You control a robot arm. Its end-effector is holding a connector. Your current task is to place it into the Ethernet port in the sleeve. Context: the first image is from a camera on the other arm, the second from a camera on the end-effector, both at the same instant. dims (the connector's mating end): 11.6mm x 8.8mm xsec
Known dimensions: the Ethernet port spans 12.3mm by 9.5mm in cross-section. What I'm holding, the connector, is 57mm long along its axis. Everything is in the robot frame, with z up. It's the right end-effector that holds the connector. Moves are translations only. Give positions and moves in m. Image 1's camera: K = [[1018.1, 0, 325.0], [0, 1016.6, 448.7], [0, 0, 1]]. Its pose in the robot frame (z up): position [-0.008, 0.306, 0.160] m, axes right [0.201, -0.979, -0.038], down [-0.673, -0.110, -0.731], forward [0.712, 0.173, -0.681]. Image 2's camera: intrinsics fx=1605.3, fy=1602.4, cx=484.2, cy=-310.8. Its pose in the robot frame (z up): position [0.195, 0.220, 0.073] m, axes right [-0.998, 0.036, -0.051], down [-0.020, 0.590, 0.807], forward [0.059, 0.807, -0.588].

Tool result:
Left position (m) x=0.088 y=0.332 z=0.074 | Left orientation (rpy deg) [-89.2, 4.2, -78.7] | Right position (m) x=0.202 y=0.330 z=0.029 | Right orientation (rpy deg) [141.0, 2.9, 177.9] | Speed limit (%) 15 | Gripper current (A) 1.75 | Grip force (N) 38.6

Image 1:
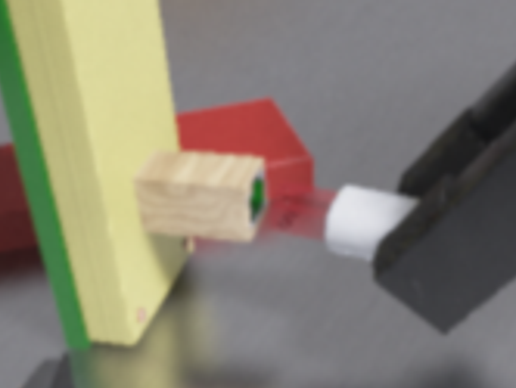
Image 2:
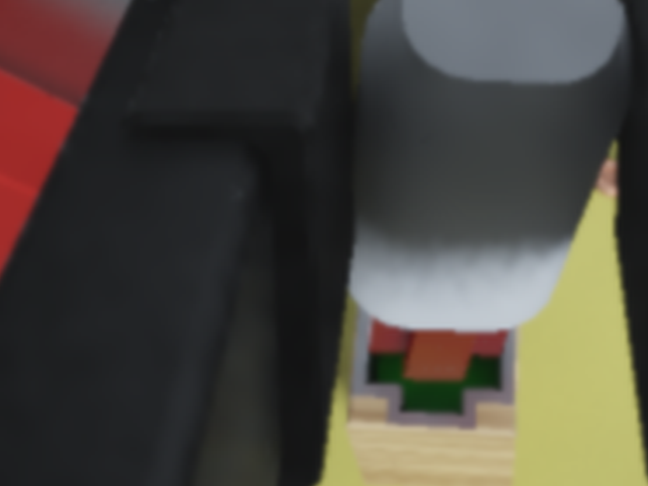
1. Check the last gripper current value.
1.75 A
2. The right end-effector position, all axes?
x=0.202 y=0.330 z=0.029
